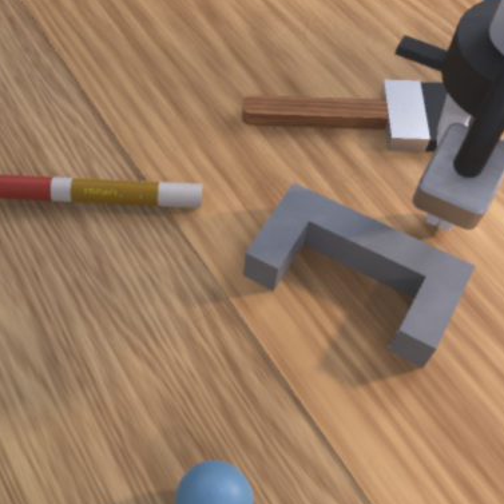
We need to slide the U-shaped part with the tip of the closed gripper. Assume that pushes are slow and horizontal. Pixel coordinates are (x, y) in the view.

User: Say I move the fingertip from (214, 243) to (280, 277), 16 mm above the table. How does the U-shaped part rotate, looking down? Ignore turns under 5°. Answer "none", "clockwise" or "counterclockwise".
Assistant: counterclockwise
